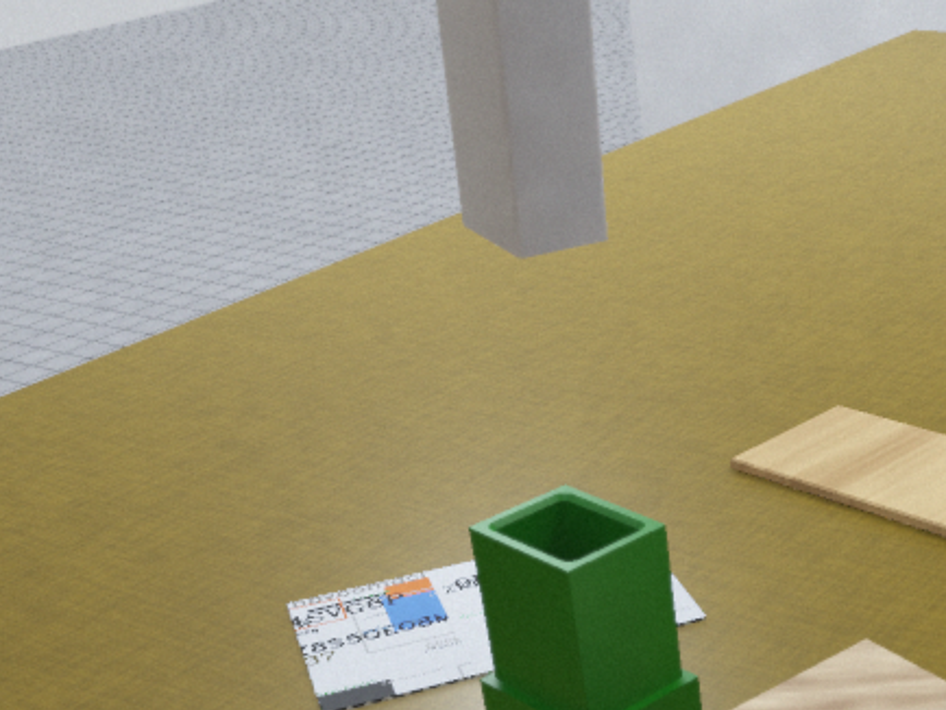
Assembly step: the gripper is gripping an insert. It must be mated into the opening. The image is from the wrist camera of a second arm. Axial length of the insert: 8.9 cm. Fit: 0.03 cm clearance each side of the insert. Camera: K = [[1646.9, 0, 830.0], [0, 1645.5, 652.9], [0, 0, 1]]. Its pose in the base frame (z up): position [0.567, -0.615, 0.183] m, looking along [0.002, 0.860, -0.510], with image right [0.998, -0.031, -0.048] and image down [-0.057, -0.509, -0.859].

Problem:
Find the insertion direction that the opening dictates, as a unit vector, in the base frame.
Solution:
[0.00, 0.00, -1.00]

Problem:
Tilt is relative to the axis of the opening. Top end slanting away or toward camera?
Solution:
toward

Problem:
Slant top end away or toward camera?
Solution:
away

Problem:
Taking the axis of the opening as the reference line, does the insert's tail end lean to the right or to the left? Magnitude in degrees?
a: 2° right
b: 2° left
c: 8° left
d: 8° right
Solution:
a

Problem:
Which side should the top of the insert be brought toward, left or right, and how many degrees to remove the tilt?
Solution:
Left, 2°

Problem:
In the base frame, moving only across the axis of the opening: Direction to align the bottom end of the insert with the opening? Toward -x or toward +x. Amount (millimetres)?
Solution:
2 mm -x

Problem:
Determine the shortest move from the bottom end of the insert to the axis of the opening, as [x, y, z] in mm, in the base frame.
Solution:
[-1.5, -0.6, 0.0]

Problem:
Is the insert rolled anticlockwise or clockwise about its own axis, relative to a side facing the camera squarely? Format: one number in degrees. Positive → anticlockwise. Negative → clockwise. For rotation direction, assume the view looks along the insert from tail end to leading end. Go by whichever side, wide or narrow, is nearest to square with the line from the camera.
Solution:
25

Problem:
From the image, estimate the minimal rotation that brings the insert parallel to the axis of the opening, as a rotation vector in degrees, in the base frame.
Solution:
[-2, -3, 0]

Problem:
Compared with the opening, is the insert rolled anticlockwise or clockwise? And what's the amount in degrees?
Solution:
12° clockwise

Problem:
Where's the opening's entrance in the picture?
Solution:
[566, 525]

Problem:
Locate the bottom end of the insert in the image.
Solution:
[534, 231]

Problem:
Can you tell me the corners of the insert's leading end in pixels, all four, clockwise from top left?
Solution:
[460, 223], [547, 206], [610, 239], [520, 259]

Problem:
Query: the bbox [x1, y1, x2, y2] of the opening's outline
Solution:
[491, 493, 642, 560]

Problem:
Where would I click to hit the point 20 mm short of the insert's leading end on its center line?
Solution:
[521, 97]

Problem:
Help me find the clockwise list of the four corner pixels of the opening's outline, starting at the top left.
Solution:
[491, 525], [563, 493], [642, 525], [570, 560]

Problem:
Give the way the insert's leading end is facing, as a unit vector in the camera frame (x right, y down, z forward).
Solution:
[0.00, 0.85, 0.53]

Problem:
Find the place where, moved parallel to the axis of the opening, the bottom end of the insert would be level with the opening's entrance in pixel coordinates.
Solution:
[575, 523]

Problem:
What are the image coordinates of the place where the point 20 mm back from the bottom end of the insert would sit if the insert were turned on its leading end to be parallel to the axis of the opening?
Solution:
[515, 97]

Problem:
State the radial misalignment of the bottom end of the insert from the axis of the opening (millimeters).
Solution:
2
